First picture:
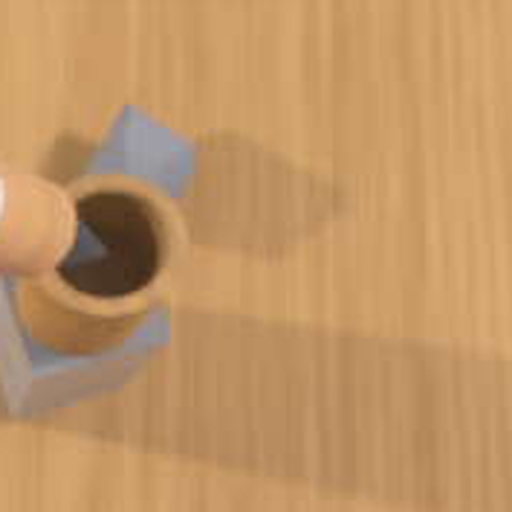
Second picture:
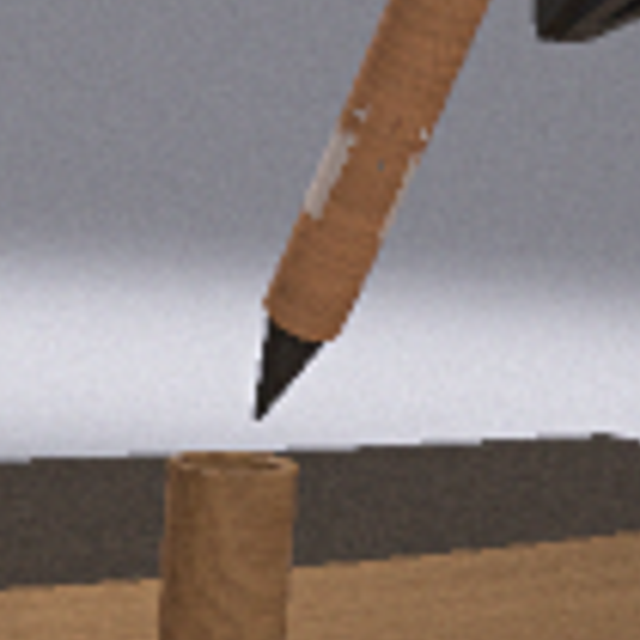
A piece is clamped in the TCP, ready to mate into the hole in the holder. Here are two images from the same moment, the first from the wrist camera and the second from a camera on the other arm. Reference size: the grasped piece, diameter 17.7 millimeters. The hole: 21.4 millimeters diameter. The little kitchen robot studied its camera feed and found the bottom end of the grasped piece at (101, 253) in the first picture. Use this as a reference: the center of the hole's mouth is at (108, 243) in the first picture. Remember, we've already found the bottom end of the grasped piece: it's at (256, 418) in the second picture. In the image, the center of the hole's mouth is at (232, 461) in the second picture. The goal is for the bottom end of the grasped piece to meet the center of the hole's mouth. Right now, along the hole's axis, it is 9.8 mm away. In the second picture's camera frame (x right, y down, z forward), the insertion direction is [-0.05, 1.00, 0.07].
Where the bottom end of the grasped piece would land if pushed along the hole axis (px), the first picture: (95, 264)
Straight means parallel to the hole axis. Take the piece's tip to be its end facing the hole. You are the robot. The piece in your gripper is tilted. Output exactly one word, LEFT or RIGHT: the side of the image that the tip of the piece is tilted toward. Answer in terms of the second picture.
LEFT
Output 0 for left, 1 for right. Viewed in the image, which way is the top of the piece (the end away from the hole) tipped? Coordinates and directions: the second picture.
1
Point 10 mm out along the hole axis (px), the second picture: (235, 416)
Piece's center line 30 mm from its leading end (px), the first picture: (21, 227)
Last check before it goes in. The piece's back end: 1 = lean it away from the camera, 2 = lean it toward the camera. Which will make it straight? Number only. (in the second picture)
1
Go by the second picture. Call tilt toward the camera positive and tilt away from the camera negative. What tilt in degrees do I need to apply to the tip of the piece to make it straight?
+27°
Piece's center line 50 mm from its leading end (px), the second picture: (341, 227)
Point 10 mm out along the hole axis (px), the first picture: (114, 231)
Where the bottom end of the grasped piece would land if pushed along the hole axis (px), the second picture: (253, 463)
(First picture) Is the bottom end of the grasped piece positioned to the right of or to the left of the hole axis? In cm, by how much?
Left, 0.3 cm
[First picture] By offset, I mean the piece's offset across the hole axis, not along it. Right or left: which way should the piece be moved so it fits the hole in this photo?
right
